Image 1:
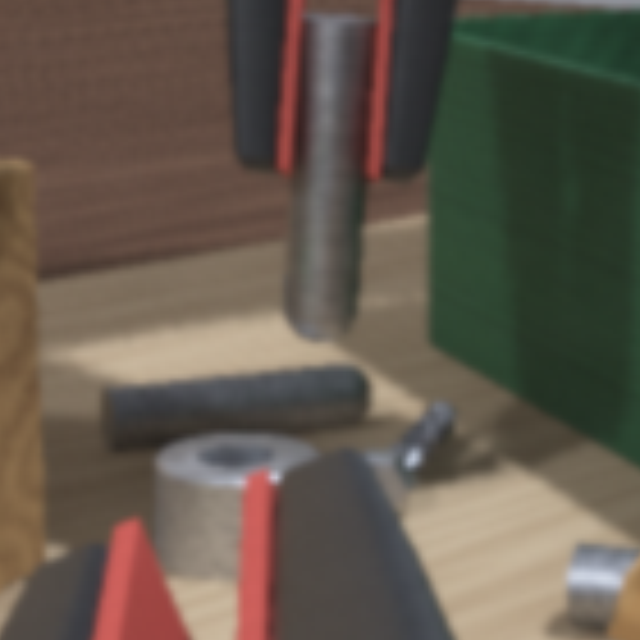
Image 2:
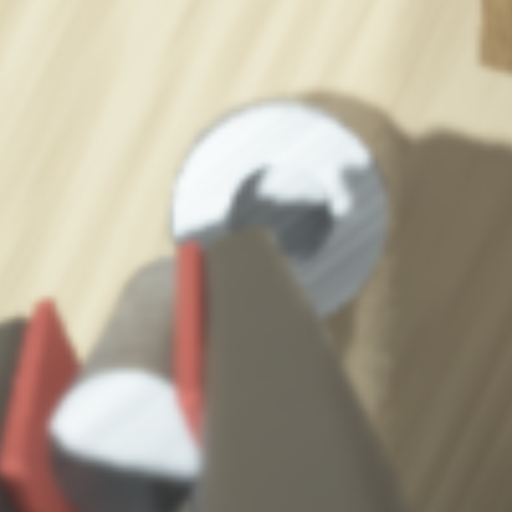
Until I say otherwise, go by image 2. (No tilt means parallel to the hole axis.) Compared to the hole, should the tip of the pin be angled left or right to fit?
Left.
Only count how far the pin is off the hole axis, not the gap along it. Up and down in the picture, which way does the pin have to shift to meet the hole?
Up
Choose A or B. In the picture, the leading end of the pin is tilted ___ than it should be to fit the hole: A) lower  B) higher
B
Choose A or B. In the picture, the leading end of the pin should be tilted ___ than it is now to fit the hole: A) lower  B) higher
A
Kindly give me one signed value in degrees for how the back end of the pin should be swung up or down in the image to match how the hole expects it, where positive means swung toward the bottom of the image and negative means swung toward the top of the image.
-3°
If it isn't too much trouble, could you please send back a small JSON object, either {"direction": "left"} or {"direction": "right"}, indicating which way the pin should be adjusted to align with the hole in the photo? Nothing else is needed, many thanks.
{"direction": "right"}
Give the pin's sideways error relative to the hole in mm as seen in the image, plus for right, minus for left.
-8.8 mm
